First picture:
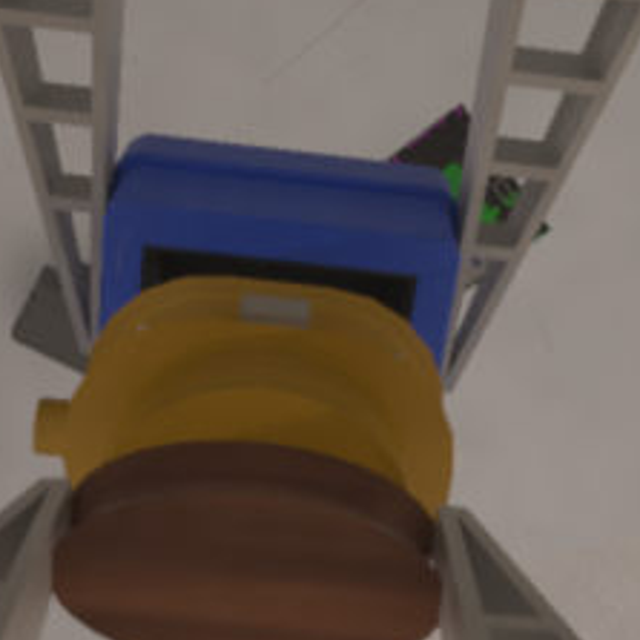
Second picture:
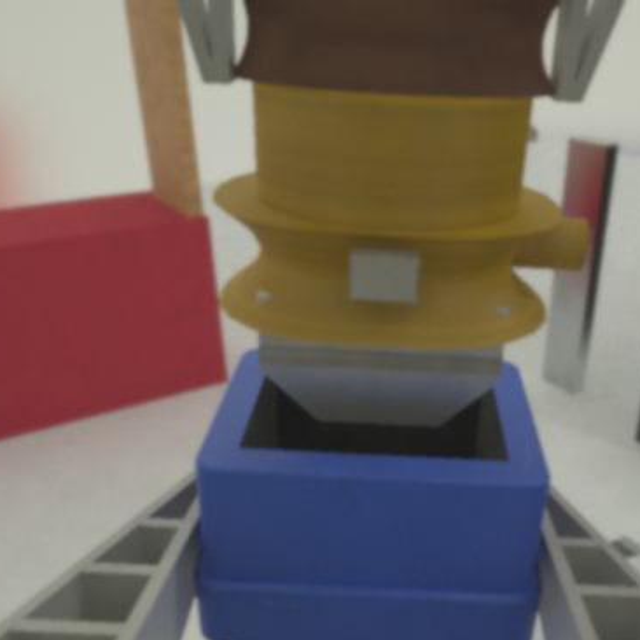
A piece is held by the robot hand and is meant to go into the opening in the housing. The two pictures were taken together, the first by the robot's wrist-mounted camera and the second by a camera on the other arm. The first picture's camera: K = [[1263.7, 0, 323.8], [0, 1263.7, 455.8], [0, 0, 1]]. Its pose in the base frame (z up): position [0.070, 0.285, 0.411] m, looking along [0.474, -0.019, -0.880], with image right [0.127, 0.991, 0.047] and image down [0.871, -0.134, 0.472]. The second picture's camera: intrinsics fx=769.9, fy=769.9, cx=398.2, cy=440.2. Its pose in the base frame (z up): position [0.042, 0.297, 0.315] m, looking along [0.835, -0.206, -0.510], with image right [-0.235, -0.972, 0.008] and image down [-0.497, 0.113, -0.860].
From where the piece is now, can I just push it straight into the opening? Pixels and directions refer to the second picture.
Yes. It's lined up and straight, so guide it straight in.

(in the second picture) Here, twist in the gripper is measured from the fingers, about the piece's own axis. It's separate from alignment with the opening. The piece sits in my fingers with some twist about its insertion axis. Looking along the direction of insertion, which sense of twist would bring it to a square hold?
Counterclockwise

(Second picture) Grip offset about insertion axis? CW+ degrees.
+2°
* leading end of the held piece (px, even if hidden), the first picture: [268, 361]
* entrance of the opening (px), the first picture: [270, 357]
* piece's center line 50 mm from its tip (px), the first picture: [249, 583]
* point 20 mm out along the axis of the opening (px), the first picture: [264, 429]
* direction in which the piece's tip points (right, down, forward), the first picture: [0.00, -0.47, 0.88]
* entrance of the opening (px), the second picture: [377, 405]
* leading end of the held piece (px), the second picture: [379, 403]
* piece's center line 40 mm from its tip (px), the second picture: [393, 90]
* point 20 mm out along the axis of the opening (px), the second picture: [383, 265]
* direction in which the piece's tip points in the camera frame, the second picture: [-0.05, 0.86, 0.51]
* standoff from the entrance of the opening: 0.2 mm
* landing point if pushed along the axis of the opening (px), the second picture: [379, 404]
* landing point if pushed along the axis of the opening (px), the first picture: [268, 361]

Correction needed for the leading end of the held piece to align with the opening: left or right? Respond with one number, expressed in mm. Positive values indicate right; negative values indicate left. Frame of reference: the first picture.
0.3
